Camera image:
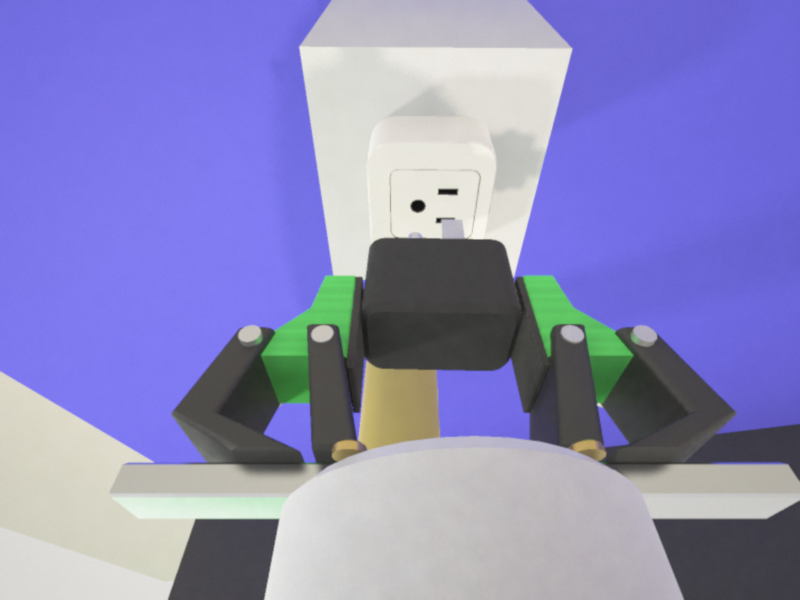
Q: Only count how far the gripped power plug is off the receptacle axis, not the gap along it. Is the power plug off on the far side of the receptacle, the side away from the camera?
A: No
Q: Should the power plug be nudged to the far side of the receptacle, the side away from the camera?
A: Yes
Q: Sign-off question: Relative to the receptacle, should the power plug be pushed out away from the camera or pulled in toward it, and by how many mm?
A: Out away from the camera, 9 mm
